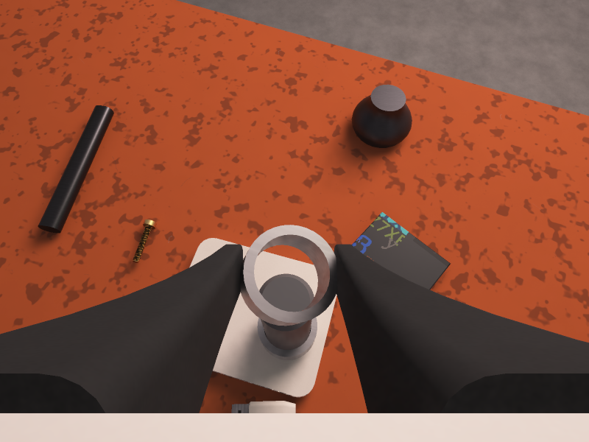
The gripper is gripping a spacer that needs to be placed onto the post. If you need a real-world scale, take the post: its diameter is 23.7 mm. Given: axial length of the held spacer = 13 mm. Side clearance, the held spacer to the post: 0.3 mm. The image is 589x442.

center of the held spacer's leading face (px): (283, 279)
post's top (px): (285, 300)
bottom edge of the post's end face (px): (285, 324)
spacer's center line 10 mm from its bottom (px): (290, 274)
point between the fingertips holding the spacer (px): (288, 265)
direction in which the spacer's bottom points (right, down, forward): [-0.23, 0.31, 0.92]
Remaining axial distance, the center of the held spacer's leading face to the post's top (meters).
Can't tell exactly when looking along the axis: roughly 0.0130 to 0.0310 m. A look from the side would settle it.
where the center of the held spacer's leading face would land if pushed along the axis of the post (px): (285, 300)
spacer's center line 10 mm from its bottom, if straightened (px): (283, 269)
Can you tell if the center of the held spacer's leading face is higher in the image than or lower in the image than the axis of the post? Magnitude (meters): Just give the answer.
0.0000 m
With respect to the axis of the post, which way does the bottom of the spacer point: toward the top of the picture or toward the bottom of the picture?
up
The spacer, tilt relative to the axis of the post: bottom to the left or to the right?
left
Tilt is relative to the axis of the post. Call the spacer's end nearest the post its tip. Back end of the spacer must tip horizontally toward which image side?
Left
